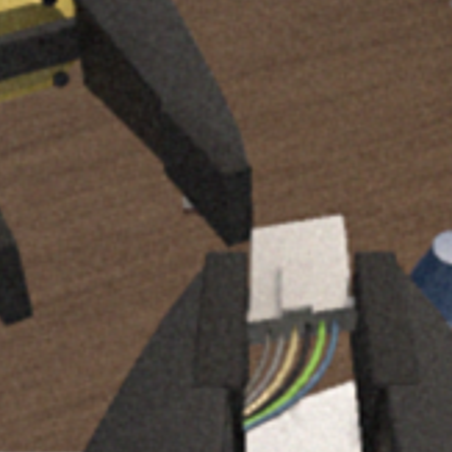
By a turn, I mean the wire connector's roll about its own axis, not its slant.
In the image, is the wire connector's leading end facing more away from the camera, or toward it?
away

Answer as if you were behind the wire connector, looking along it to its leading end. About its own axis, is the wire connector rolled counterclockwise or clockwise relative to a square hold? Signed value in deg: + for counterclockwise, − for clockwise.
12
